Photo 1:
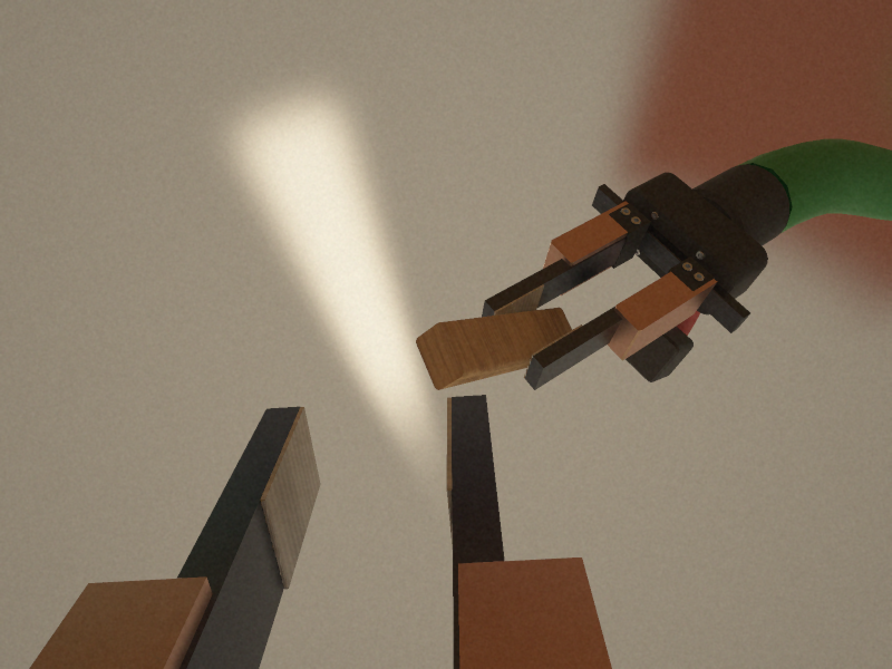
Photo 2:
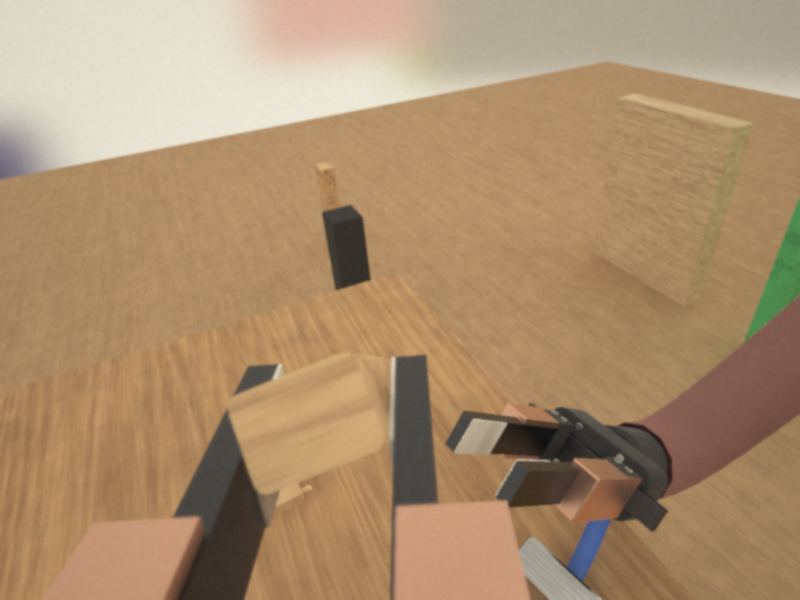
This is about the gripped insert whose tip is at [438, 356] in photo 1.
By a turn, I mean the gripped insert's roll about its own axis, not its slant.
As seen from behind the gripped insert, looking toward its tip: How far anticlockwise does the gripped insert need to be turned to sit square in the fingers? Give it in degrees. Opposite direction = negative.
-18
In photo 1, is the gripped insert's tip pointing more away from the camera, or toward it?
toward
